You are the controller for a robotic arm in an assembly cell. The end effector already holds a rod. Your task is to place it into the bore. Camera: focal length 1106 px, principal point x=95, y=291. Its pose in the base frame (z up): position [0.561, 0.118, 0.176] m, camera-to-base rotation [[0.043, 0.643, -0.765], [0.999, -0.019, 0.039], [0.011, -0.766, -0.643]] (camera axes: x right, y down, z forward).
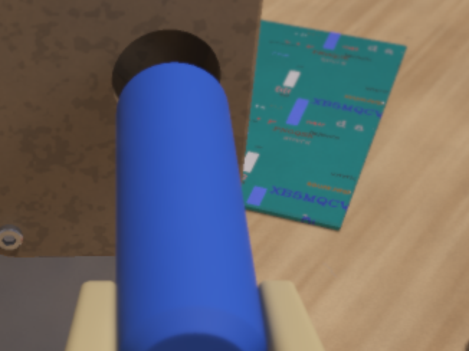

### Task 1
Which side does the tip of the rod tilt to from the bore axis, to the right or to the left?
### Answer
Right
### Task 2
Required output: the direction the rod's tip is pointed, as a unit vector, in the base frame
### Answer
[-1.00, 0.06, -0.02]
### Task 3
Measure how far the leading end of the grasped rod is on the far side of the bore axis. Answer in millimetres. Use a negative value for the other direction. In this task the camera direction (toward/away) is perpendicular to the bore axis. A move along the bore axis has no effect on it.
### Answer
0.0
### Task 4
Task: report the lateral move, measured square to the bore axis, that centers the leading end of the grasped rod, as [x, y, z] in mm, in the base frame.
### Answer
[0.0, -0.1, 0.0]
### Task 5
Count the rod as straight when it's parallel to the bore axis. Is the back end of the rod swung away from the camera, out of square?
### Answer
No
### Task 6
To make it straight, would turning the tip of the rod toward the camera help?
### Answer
Yes
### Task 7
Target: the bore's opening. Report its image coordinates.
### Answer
x=166, y=79
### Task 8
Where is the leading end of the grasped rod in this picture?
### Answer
x=171, y=107
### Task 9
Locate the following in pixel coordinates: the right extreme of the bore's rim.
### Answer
x=220, y=68
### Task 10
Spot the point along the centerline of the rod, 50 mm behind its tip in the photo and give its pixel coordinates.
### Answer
x=188, y=316
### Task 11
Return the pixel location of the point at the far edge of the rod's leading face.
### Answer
x=178, y=143
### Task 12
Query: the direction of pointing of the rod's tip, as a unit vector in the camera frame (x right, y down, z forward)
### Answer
[0.01, -0.62, 0.78]
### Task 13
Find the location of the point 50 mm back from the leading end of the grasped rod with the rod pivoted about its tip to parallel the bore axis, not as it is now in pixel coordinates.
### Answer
x=211, y=324
